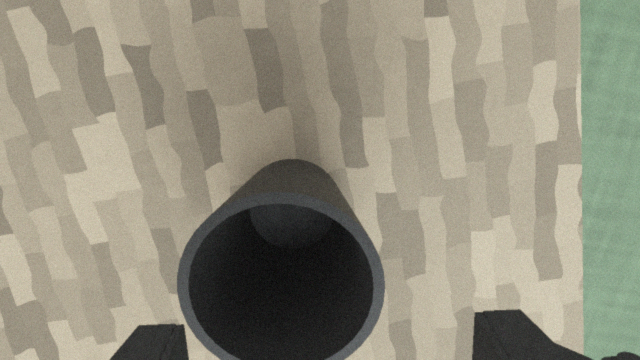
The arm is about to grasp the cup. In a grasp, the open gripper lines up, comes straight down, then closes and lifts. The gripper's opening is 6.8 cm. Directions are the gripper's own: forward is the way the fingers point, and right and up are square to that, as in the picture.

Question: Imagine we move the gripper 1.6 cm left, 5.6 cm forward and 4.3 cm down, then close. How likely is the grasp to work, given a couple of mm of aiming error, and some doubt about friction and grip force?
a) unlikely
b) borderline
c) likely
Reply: a

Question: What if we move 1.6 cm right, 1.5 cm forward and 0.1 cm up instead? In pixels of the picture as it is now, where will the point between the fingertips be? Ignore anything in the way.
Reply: (389, 307)
